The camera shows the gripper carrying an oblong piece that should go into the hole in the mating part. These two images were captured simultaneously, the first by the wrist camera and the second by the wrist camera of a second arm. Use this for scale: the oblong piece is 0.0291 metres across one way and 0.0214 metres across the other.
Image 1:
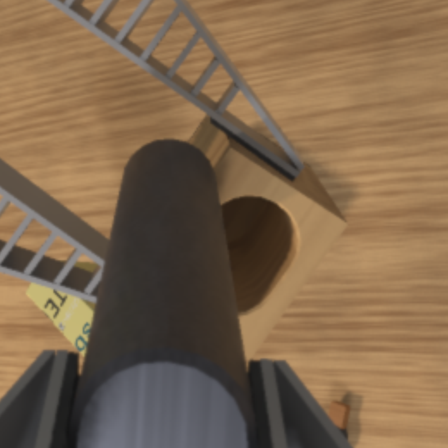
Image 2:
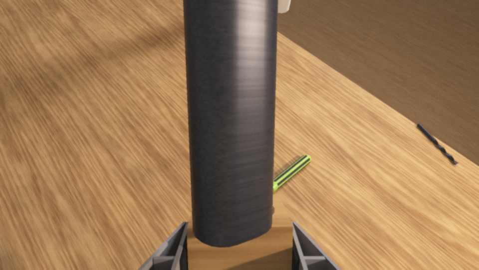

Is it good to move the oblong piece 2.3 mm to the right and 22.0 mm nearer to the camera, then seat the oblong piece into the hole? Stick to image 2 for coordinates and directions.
No. That move goes the wrong way. Swing the oblong piece's back end 3° further from the camera, pivoting on its tip. Turn it 30° clockwise, as seen from its back end. Move the oblong piece 2.3 mm to the right and 22.0 mm further from the camera. Then guide it straight in.
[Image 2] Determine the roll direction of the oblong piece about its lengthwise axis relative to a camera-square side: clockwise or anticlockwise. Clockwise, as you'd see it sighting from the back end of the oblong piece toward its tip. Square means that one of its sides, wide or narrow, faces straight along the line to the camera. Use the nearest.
anticlockwise
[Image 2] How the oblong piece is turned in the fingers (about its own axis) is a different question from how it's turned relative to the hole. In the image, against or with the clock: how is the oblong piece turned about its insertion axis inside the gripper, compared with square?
with the clock
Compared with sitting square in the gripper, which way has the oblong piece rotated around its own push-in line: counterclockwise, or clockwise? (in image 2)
It has rotated clockwise, by 2 degrees.
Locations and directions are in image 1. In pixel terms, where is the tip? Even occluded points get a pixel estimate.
(168, 200)
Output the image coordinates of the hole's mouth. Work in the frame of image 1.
(240, 256)
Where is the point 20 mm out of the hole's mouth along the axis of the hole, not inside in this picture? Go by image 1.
(250, 289)
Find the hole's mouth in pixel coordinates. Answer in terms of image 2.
(239, 208)
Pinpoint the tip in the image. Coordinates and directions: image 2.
(233, 227)
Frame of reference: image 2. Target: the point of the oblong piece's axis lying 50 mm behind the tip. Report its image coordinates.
(232, 85)
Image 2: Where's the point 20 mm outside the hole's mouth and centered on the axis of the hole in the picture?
(238, 164)
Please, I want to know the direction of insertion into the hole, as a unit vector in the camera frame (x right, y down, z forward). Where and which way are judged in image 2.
[0.00, 0.98, 0.17]
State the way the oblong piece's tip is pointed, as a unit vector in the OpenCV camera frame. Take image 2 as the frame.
[0.00, 0.98, 0.22]
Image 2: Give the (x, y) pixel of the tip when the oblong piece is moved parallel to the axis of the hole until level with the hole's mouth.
(233, 235)
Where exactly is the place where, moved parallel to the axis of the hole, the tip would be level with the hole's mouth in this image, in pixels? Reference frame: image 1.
(167, 196)
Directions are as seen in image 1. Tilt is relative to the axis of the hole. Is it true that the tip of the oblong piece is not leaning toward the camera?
Yes
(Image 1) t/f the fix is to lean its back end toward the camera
false
